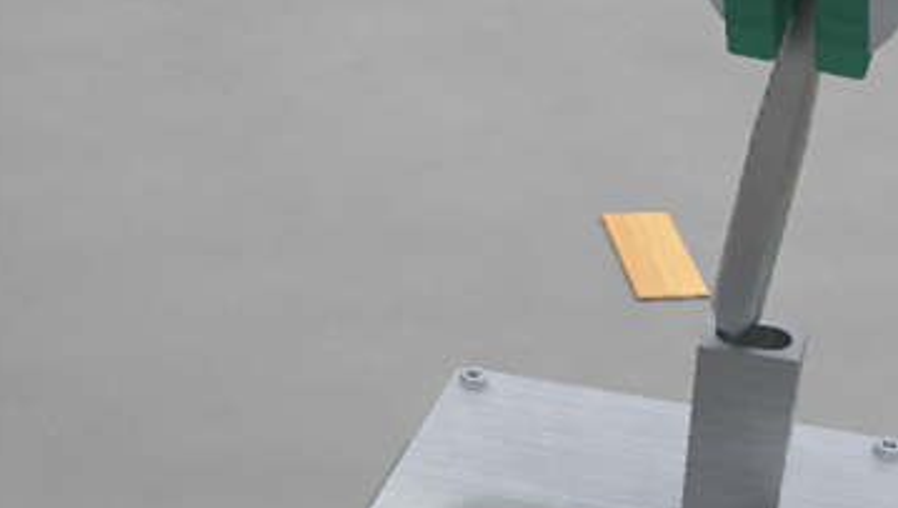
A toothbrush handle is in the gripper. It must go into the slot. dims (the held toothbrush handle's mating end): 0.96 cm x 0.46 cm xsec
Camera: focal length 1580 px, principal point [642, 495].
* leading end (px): [730, 329]
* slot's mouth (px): [753, 335]
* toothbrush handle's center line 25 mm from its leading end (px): [764, 197]
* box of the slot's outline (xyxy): [714, 321, 792, 350]
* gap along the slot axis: 0.5 mm
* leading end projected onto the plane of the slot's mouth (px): [730, 332]
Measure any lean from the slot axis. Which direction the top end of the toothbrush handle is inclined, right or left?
It is inclined to the right.
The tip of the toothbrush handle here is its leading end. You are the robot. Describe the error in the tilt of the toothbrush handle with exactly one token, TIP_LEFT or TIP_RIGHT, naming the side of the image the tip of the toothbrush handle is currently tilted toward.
TIP_LEFT
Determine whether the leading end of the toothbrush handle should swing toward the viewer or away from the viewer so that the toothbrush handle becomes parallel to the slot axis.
away
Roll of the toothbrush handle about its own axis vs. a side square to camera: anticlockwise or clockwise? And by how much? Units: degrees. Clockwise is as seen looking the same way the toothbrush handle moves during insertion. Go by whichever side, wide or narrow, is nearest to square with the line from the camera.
18° clockwise
